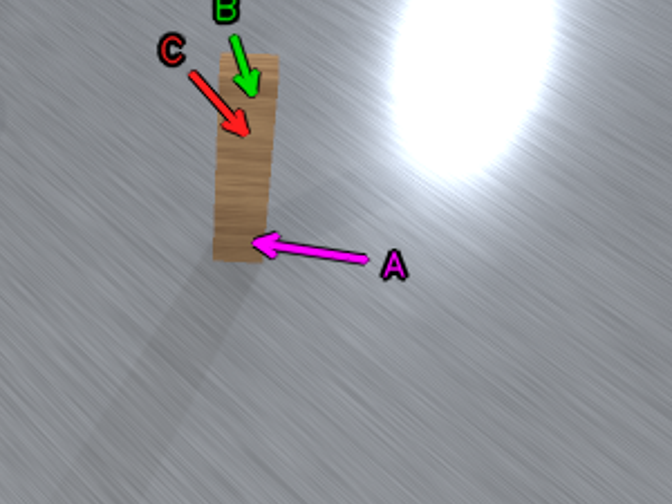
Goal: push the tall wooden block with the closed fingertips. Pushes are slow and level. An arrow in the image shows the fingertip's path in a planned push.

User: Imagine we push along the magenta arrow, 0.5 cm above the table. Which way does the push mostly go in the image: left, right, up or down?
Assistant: left

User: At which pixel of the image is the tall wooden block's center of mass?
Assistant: [243, 165]

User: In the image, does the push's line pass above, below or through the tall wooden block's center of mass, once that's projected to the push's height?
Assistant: Through it

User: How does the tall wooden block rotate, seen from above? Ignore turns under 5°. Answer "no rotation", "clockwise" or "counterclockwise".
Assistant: no rotation
